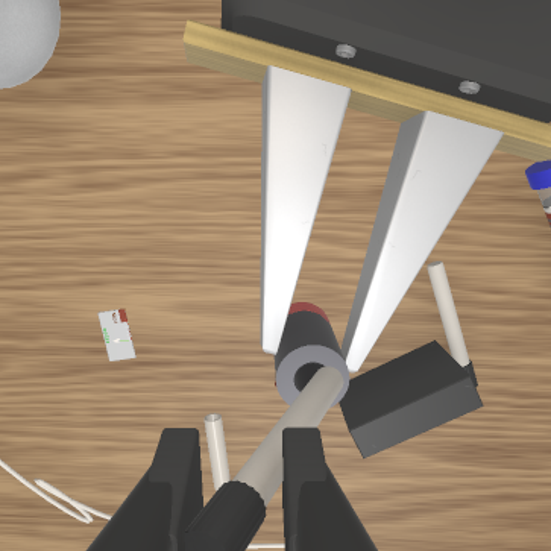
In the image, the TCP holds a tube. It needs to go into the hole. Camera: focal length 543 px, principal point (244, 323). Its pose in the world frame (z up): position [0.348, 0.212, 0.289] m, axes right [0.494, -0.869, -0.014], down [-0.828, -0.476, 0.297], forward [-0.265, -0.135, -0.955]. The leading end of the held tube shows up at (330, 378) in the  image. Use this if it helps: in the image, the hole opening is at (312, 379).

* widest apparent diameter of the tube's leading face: 27 px
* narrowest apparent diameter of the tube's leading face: 23 px
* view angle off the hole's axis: 25°
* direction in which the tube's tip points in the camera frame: [0.42, -0.32, 0.85]
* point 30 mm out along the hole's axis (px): (324, 430)
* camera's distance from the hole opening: 16.2 cm
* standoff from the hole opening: 4.1 mm
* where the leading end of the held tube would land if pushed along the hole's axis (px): (328, 373)
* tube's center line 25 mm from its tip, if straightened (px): (343, 421)

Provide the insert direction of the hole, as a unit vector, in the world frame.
[0.02, 0.00, -1.00]

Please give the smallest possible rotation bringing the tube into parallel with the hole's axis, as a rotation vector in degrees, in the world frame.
[19, 13, 0]

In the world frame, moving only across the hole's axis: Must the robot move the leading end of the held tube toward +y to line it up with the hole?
yes

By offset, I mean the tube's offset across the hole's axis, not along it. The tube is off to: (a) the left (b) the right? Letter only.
b

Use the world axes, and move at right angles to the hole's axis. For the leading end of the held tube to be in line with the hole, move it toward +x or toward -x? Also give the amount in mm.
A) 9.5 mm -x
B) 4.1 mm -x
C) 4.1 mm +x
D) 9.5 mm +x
B

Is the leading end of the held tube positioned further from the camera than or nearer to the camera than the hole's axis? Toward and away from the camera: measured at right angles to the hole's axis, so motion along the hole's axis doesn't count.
nearer

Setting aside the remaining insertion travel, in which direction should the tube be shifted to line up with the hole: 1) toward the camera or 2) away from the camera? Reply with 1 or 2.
2
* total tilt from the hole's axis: 24°
